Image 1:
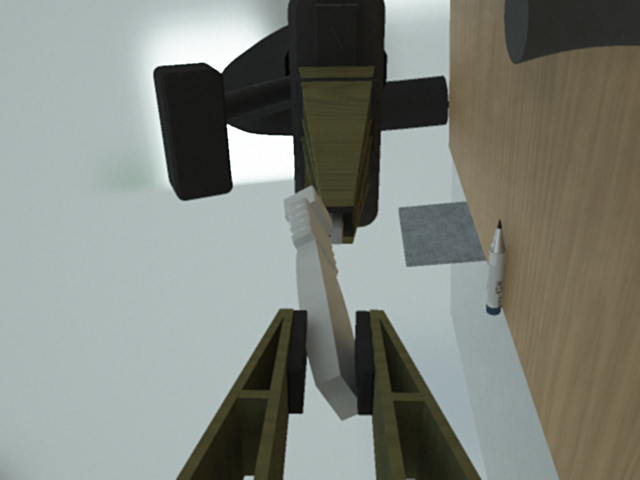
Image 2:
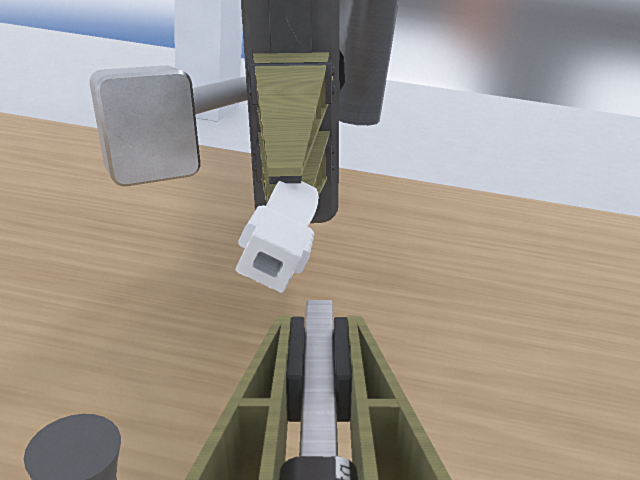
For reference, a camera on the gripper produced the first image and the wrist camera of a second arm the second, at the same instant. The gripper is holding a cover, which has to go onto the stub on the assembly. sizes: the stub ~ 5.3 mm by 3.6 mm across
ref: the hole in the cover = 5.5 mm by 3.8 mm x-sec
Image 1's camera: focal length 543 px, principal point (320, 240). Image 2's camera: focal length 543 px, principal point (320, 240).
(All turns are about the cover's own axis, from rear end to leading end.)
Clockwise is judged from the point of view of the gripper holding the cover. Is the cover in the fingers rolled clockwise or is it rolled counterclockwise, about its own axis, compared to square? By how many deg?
counterclockwise, 27 degrees
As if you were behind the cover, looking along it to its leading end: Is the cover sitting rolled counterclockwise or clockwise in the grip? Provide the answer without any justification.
counterclockwise
